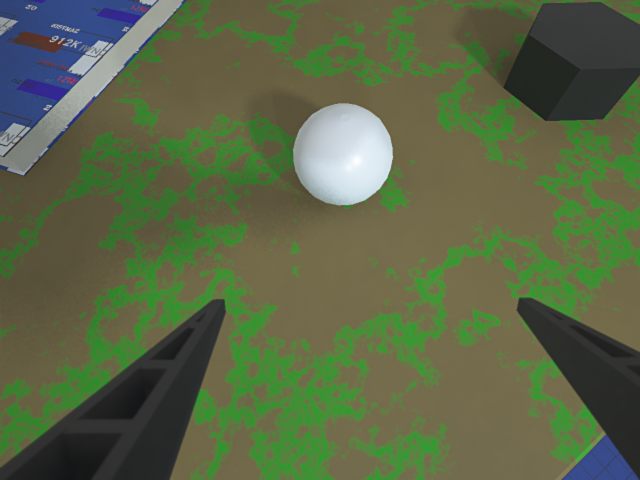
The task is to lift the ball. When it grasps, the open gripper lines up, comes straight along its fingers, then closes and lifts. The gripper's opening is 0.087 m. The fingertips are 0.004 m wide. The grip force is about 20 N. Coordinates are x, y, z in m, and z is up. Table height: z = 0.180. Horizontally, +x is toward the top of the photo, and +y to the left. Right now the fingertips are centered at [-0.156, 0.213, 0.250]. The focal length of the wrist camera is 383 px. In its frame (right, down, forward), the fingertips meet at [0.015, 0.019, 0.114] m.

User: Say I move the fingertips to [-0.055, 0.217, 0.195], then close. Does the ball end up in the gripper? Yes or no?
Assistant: Yes

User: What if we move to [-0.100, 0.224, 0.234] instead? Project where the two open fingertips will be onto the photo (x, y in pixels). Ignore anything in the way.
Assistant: [224, 186] and [439, 185]

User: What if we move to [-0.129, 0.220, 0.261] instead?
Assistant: [207, 208] and [489, 206]

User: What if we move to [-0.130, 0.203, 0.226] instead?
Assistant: [272, 261] and [498, 259]

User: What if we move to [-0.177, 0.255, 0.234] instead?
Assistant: [91, 387] and [375, 385]
